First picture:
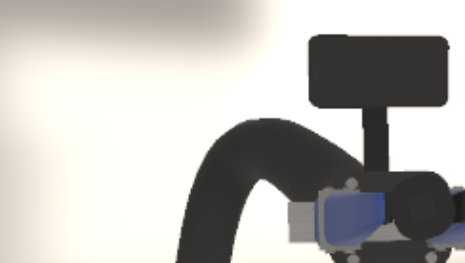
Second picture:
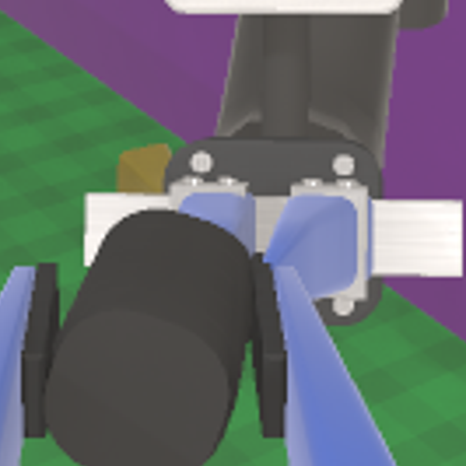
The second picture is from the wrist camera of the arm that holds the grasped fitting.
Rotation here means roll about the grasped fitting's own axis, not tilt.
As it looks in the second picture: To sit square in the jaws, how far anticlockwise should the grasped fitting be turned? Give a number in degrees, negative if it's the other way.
17.6
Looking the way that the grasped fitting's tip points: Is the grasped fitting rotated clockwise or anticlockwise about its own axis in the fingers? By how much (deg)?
Clockwise, 17.6°
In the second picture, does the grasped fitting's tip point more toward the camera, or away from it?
Away
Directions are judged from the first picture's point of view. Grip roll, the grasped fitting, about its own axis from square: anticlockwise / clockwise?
Anticlockwise
